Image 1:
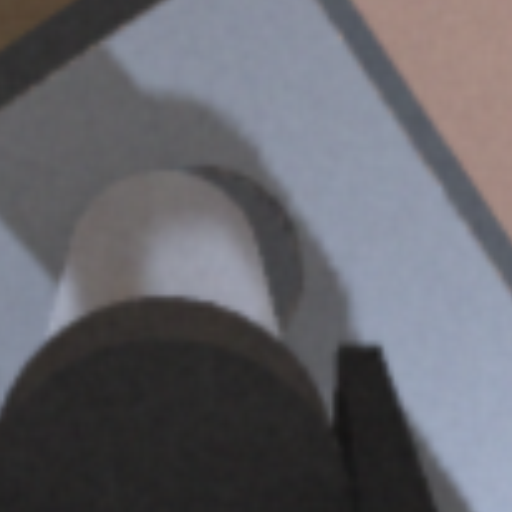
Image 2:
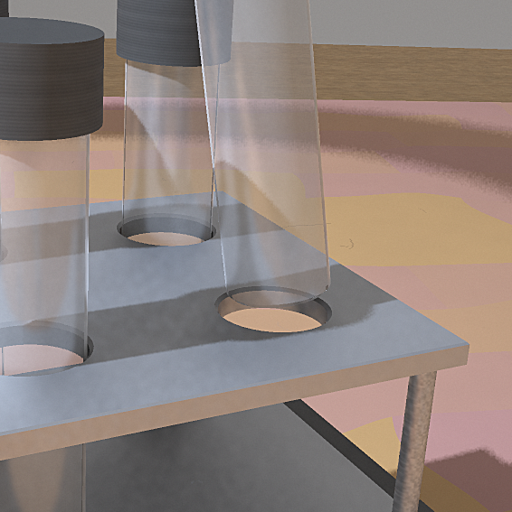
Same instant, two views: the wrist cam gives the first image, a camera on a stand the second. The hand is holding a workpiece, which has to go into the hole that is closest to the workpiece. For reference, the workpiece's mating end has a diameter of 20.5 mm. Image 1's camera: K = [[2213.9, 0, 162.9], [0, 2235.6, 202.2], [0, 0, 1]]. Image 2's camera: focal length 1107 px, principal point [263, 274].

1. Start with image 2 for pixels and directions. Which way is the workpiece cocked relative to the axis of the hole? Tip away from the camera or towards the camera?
towards
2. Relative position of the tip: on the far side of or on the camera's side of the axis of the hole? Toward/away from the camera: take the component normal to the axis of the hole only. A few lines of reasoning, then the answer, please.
Tip at [278, 290], hole at [273, 308]
Gap along the axis ≈ 2.1 mm
Pushed straight in, it lands at [278, 300]
Its miss has a component of 7.8 px away from the camera
Scale that way ≈ 1.97 px/mm
Offset = 7.8 / 1.97 = 4.0 mm
Answer: far side
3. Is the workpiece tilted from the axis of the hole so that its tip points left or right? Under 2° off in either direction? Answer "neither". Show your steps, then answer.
Tip at [278, 290]
50 mm back along its center line: [254, 32]
If it were straight, that would be at [299, 33]
The difference has a component of 44.4 px left
At about 5.55 px/mm, that's 44.4 / 5.55 = 8.0 mm
Its rear end leans asin(8.0 / 50) = 9° that way, so its tip points right
Answer: right
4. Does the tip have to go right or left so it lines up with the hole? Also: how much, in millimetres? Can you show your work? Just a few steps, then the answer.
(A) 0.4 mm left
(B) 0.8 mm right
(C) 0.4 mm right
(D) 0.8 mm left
Tip at [278, 290], hole at [273, 308]
Gap along the axis ≈ 2.1 mm
Pushed straight in, it lands at [278, 300]
Its miss has a component of 4.1 px right
Scale that way ≈ 5.14 px/mm
Offset = 4.1 / 5.14 = 0.8 mm
Answer: D
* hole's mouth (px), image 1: [199, 270]
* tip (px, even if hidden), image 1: [163, 264]
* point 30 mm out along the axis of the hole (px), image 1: [211, 274]
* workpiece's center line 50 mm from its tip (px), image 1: [163, 366]
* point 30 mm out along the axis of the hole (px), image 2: [285, 157]
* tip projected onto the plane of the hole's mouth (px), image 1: [163, 264]
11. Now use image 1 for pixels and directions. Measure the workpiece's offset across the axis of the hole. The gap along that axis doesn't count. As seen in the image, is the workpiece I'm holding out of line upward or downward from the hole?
upward
